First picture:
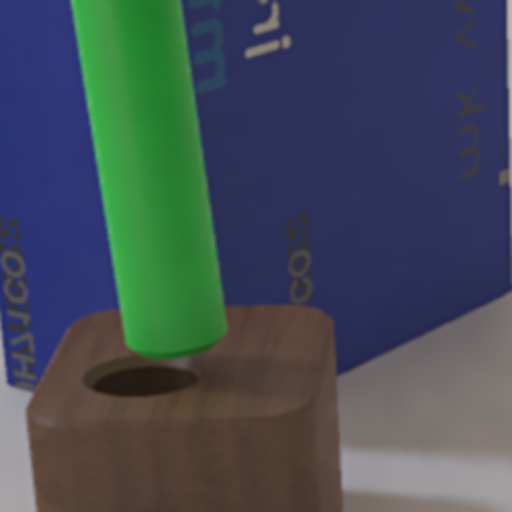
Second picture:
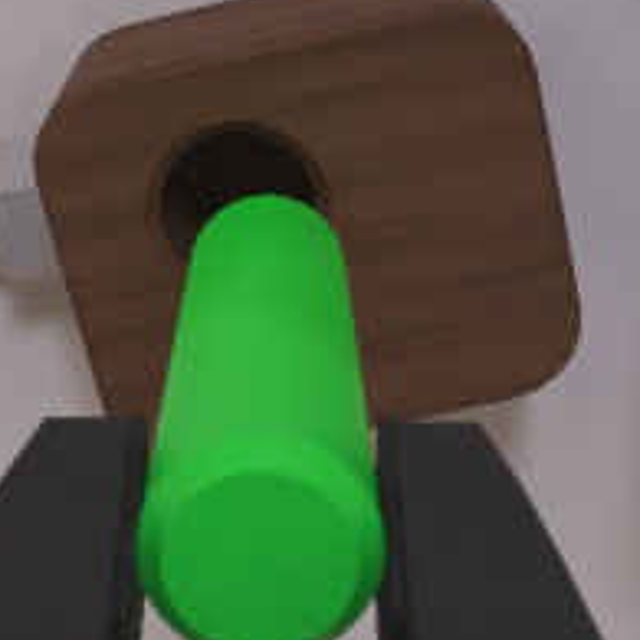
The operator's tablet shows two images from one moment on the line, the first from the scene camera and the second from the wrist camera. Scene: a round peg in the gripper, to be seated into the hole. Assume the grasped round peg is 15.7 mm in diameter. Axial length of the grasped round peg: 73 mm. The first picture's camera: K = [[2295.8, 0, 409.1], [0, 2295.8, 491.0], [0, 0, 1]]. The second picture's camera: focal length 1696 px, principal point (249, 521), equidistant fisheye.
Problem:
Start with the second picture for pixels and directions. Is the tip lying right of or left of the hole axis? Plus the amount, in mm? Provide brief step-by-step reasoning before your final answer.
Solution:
Tip at (267, 266), hole at (238, 211)
Gap along the axis ≈ 4.0 mm
Pushed straight in, it lands at (267, 254)
Its miss has a component of 31.1 px right
Scale that way ≈ 9.58 px/mm
Offset = 31.1 / 9.58 = 3.2 mm
=> 3.2 mm right
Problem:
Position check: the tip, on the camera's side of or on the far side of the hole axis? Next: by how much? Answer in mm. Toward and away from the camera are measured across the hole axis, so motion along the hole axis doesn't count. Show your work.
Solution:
The second picture: tip at (267, 266), hole at (238, 211)
The first picture: tip at (178, 345), hole at (145, 374)
Let g be the gap along the axis, d the offset away from the second picture's camera, and s the offset to the right in the second picture
s ≈ 3.2 mm
In the second picture it looks 5.4 mm out along the axis: 0.29 g + 0.96 d - 0.03 s = 5.4
In the first picture it looks 4.1 mm out along the axis: 0.94 g - 0.15 d + 0.31 s = 4.1
Solving: g = 4.0 mm, d = 4.5 mm
=> 4.5 mm to the far side
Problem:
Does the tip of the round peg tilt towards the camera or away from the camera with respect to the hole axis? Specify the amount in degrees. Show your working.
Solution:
If it were straight, the round peg would be seen about 18° from end-on
It's seen about 14° from end-on
Its rear end leans 18 - 14 = 4° towards the camera, so its tip points away from the camera
=> 4° away
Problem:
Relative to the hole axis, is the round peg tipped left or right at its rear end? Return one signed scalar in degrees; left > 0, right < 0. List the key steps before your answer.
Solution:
Tip at (267, 266)
50 mm back along its center line: (263, 434)
If it were straight, that would be at (266, 475)
The difference has a component of 4.5 px left
At about 13.29 px/mm, that's 4.5 / 13.29 = 0.3 mm
Its rear end leans asin(0.3 / 50) = 0° that way
=> 0
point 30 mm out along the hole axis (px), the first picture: (128, 188)
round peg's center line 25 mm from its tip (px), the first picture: (154, 190)
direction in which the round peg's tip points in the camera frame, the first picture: [0.10, 0.92, 0.38]
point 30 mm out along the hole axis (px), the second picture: (231, 309)
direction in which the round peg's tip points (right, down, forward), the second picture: [0.02, -0.39, 0.92]
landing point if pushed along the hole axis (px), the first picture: (180, 370)
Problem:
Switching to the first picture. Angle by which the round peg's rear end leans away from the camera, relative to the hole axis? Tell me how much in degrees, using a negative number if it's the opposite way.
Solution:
1
